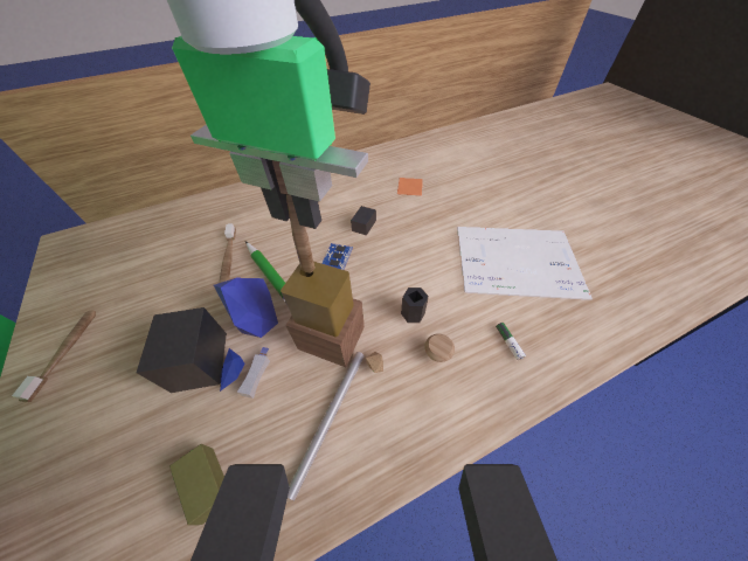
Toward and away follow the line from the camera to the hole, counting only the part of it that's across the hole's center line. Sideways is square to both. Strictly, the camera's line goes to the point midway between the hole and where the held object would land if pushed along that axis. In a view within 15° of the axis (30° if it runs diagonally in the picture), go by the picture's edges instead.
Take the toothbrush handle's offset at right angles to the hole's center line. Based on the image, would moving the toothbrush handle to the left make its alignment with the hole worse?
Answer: No
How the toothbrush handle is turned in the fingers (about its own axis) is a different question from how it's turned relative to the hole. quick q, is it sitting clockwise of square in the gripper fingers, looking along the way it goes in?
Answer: no
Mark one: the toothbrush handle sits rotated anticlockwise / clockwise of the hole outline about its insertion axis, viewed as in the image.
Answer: anticlockwise
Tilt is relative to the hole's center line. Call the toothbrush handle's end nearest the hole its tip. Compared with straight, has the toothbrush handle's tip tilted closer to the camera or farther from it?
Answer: Farther from the camera.
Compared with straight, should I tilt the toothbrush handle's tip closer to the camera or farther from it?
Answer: Closer to the camera.
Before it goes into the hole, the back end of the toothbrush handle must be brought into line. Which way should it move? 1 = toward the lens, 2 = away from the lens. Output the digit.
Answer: 2
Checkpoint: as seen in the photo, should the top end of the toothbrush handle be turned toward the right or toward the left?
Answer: left
